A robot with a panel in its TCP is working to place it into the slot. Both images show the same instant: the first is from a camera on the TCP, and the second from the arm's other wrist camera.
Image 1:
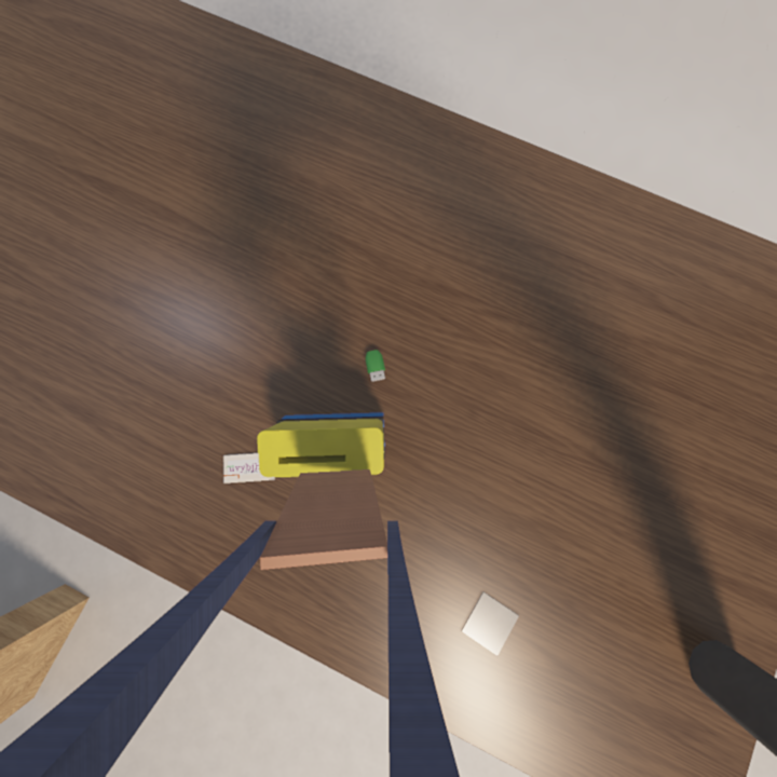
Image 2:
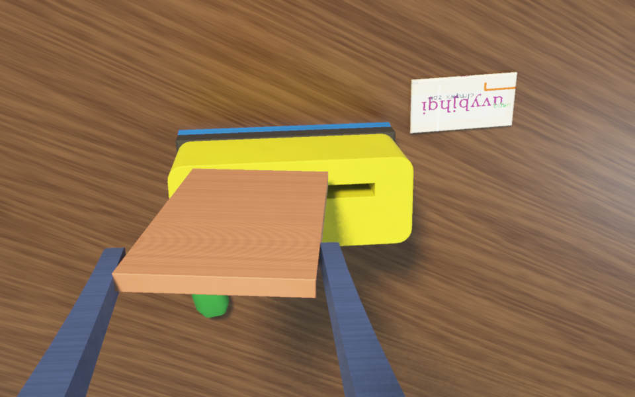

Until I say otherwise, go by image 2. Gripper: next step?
Tilt the panel's back end 8 degrees right, pivoting on its tip. Shift the panel 18.9 mm right and 12.4 mm farther from the camera. Then guide it straight in.
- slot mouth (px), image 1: (312, 459)
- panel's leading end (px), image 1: (335, 474)
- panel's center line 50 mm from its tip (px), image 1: (332, 504)
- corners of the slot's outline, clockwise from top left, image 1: (278, 457), (345, 455), (345, 462), (278, 464)
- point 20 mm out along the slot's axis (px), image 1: (304, 468)
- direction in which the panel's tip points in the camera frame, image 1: [-0.14, -0.06, 0.99]
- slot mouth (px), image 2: (309, 192)
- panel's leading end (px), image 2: (260, 176)
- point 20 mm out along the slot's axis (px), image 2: (313, 209)
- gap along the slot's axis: 6.6 mm
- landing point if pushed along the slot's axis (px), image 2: (260, 171)
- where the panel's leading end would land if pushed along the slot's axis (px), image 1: (337, 471)
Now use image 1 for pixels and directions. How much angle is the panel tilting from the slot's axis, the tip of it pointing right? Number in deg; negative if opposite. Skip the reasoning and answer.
-8
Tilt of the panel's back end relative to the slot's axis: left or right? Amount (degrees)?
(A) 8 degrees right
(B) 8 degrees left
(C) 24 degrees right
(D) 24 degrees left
A
